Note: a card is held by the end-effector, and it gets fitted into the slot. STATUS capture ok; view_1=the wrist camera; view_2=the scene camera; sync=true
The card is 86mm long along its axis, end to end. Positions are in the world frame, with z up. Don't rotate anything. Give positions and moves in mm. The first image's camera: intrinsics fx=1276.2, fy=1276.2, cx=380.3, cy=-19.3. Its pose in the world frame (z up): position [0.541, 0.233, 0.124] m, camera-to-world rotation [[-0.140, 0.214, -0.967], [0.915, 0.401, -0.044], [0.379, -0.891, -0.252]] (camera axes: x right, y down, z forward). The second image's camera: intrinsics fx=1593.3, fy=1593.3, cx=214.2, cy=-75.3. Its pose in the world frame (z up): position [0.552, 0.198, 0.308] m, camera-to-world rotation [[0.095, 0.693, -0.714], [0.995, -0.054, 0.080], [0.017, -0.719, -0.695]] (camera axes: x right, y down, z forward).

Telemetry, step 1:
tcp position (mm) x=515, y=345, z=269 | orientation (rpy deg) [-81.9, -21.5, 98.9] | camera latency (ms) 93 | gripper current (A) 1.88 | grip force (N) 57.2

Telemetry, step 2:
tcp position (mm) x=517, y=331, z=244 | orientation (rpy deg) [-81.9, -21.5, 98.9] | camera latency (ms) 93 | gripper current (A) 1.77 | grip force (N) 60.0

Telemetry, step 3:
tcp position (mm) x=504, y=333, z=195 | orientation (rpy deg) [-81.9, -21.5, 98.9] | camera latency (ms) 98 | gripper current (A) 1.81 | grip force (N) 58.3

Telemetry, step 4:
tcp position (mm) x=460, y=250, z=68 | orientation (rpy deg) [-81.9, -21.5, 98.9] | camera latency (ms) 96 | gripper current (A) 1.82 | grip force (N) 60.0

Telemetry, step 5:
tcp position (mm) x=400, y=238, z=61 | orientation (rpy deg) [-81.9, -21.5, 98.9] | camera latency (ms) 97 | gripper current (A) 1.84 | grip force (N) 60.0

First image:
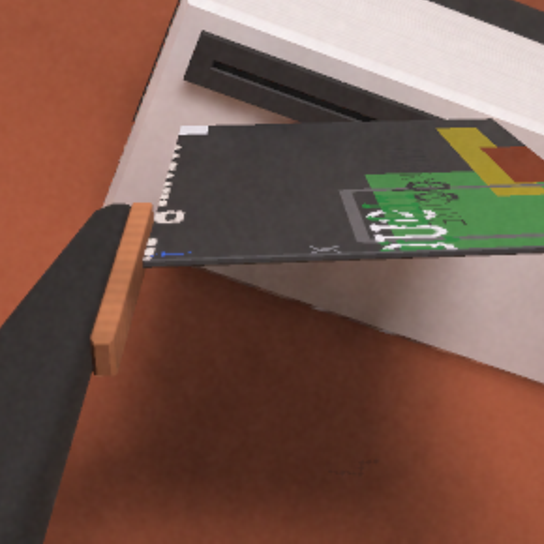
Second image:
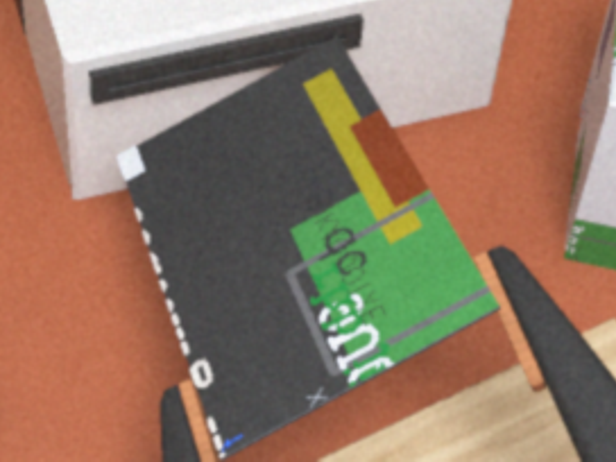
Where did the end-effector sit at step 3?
x=504, y=333, z=195
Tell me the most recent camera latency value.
97 ms
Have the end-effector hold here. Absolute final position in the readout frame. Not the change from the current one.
x=400, y=238, z=61
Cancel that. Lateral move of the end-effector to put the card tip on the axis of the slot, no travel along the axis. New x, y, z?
x=399, y=242, z=59
